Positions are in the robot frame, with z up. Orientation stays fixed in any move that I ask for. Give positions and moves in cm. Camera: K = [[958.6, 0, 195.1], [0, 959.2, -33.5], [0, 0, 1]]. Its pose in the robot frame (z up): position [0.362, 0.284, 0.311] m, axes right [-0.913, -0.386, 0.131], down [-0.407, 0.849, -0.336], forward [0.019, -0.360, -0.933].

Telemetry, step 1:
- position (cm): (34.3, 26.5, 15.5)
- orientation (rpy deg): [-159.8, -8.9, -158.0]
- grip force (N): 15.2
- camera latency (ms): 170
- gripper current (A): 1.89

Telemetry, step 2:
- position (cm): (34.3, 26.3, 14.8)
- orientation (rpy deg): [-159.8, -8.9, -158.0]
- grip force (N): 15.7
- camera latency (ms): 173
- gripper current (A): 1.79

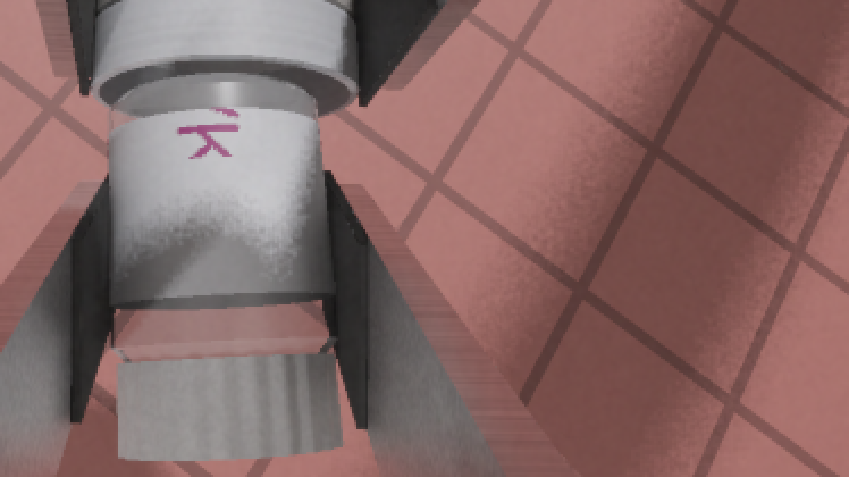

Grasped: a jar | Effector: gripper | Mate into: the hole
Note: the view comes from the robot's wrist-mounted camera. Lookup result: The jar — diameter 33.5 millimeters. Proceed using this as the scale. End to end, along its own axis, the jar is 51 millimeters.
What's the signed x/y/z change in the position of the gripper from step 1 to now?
(0.0, -0.2, -0.7)
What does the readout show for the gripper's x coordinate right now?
34.3 cm
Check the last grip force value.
15.7 N
